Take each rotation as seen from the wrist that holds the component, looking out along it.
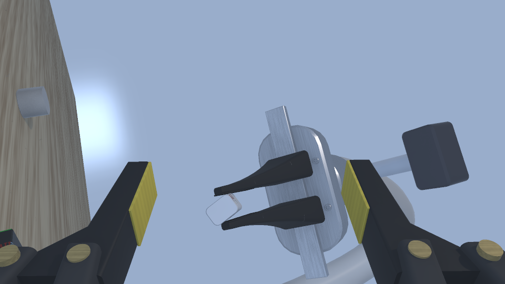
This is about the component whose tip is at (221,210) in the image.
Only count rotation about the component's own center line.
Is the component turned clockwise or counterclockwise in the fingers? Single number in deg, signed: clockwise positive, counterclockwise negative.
24.6
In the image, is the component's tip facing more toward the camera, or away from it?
Toward
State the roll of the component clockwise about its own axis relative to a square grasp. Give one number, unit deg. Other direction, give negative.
24.6
